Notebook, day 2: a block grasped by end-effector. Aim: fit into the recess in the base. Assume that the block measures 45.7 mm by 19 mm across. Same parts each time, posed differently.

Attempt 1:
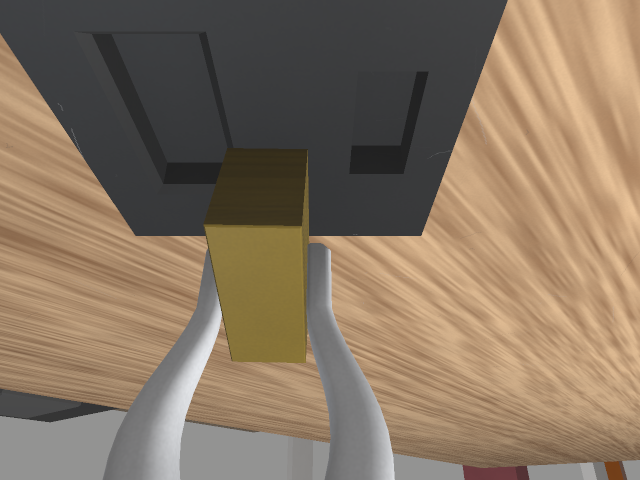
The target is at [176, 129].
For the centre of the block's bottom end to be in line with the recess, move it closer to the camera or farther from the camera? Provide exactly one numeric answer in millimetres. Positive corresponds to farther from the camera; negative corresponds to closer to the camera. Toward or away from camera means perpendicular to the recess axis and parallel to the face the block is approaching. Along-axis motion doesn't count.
-22
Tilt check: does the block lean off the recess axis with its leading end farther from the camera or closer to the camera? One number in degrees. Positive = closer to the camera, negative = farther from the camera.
-18
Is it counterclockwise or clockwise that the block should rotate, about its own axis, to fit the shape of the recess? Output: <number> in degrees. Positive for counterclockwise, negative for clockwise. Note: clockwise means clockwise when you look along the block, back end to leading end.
0
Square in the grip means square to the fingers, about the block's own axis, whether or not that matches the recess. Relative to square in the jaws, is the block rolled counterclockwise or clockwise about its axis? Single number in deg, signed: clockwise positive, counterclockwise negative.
0
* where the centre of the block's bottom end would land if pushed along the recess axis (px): [274, 199]
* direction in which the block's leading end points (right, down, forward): [0.02, -0.67, 0.74]

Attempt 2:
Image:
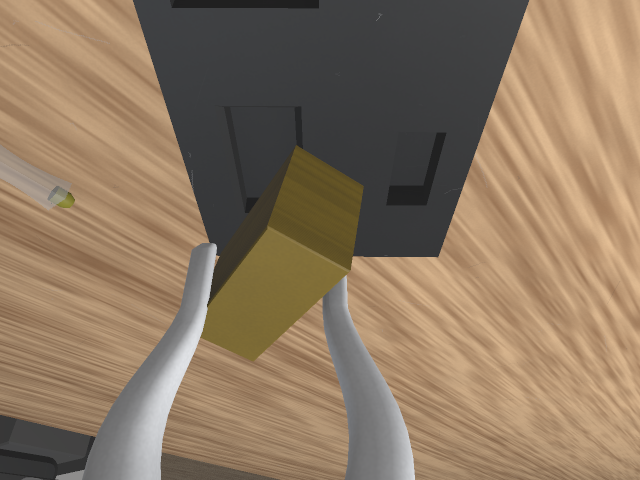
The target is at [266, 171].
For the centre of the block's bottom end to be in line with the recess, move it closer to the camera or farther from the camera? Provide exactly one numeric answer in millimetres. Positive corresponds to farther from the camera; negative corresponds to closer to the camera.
+10
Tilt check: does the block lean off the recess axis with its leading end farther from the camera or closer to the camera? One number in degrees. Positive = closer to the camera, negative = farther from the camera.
-9
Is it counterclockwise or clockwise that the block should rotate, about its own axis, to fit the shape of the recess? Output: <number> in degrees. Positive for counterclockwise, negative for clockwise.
+30
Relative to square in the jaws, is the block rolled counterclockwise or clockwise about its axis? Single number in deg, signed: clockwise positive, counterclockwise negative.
+31
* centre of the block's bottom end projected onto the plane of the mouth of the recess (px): [290, 149]
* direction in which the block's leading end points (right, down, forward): [0.16, -0.68, 0.71]

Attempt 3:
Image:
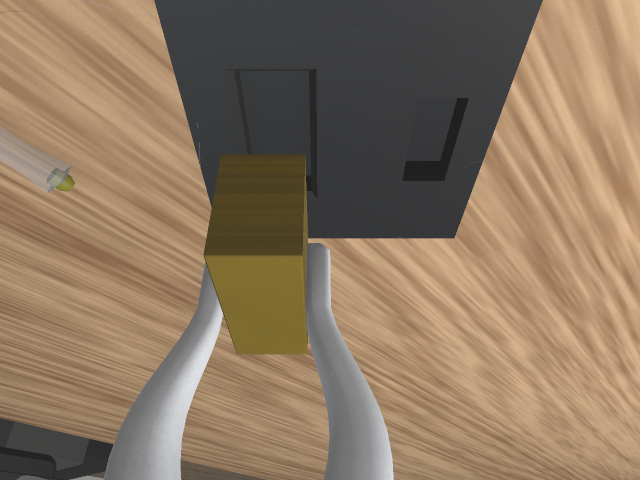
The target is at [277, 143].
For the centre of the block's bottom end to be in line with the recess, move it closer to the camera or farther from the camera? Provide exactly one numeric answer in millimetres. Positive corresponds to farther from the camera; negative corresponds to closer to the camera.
0
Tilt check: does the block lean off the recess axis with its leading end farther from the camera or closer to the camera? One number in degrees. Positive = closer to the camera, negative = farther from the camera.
0
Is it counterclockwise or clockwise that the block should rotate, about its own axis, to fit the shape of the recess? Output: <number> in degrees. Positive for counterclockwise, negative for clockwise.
0
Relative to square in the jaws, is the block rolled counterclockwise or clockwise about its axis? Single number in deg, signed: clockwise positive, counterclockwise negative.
0
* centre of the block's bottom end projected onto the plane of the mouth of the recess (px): [277, 143]
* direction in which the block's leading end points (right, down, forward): [0.00, -0.80, 0.60]

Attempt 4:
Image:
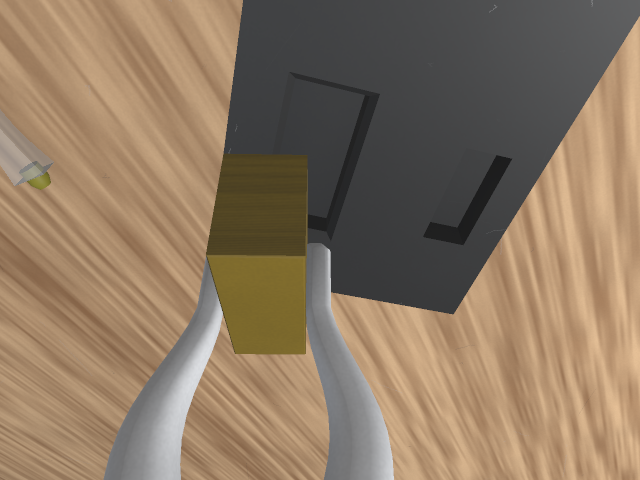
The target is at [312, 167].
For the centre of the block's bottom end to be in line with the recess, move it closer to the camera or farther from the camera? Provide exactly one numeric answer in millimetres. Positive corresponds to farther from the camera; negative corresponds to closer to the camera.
-6
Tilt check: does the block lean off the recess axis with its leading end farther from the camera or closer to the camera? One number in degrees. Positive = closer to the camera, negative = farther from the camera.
+14
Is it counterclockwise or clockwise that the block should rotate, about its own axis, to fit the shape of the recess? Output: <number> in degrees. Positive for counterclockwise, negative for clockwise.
-12
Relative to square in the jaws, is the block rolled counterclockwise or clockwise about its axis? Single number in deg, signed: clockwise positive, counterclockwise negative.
+1
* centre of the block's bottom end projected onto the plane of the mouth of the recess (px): [277, 182]
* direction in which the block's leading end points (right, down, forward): [0.00, -0.80, 0.60]

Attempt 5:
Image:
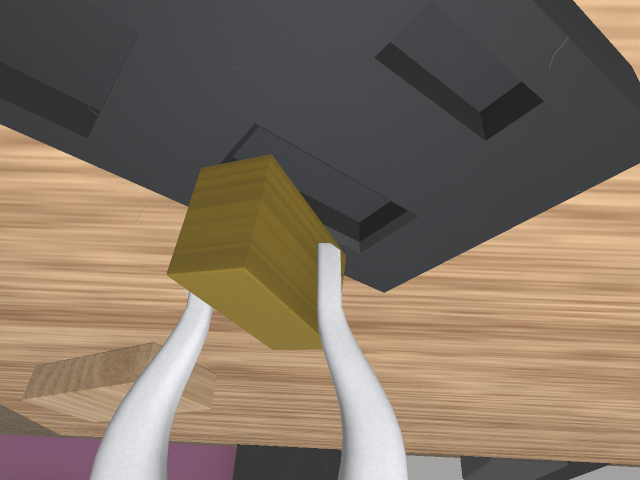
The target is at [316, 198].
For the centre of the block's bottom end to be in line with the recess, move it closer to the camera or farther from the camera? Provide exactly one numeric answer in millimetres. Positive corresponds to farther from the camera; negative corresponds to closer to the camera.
-6
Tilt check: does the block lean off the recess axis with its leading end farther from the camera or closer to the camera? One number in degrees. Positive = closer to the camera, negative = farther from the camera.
+4
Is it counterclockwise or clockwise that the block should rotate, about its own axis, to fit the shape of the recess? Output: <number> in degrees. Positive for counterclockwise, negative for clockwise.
+30
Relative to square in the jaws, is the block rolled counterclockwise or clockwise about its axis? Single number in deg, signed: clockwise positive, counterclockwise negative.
-24
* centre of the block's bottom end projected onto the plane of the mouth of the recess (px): [282, 208]
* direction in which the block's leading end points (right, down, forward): [0.13, -0.86, 0.50]

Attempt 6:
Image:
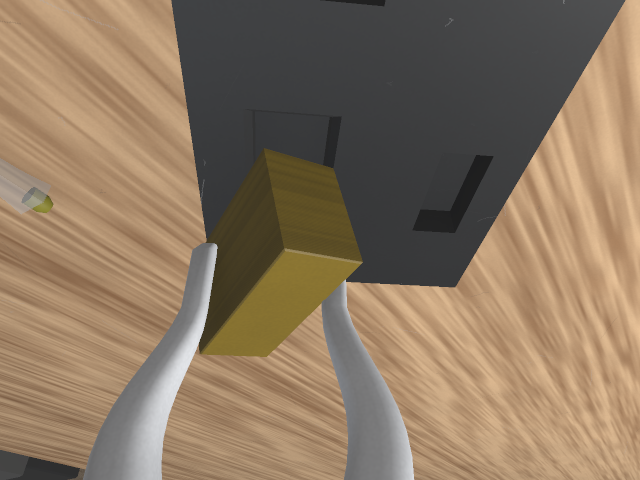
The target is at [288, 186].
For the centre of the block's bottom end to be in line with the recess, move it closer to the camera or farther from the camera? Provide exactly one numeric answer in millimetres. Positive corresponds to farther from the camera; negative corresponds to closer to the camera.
0
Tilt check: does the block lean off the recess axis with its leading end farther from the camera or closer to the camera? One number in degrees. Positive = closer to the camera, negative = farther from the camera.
+1
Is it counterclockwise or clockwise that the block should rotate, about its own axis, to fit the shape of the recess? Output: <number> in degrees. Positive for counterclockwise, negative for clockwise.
+26
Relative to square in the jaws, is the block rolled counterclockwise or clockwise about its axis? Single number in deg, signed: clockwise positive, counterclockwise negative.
+31
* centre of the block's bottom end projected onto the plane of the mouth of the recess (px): [261, 183]
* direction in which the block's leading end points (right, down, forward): [-0.21, -0.79, 0.57]

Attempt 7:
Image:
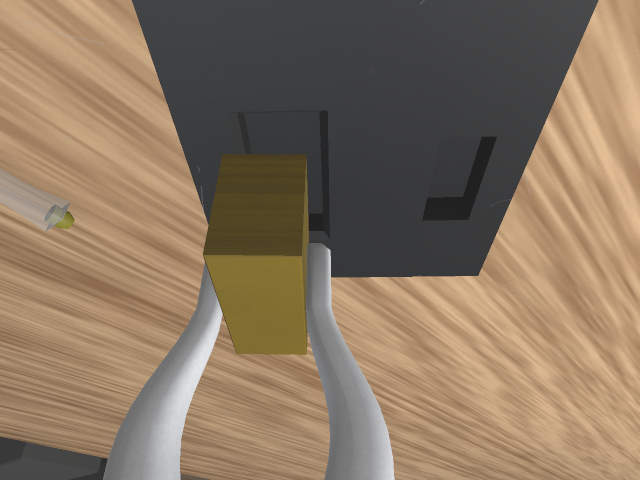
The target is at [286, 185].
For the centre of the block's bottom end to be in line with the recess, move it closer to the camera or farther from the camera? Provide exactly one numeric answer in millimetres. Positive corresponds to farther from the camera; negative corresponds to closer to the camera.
-1
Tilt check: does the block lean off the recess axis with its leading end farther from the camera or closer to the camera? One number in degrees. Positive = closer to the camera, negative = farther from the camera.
0
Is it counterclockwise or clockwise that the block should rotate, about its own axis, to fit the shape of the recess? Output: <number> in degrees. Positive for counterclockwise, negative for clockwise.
+2
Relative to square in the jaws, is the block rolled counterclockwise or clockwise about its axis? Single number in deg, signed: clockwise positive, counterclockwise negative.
0
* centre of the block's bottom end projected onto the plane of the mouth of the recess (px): [275, 187]
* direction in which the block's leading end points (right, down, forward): [0.01, -0.80, 0.60]

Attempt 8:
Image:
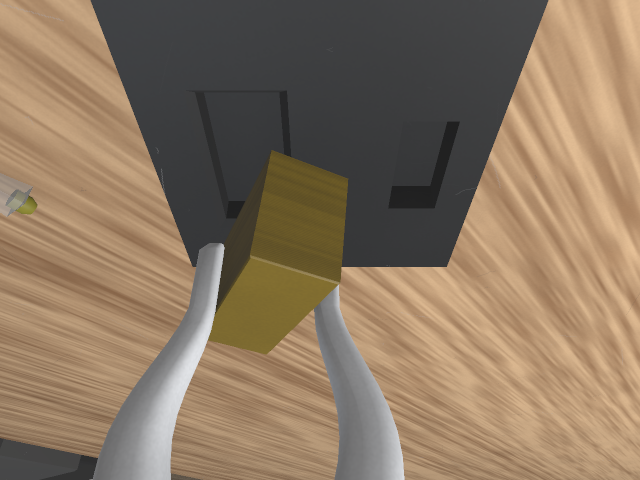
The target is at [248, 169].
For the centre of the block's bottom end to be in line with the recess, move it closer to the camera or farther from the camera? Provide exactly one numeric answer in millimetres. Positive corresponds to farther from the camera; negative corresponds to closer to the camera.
-4
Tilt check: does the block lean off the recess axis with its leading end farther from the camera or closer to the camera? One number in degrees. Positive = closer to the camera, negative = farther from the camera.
+3
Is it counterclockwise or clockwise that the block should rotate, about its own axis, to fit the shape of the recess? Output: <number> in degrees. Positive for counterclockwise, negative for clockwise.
+24
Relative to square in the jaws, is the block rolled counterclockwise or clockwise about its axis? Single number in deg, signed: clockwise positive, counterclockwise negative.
+24
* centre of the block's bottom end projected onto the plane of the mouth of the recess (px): [279, 182]
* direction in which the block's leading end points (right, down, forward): [0.09, -0.82, 0.57]
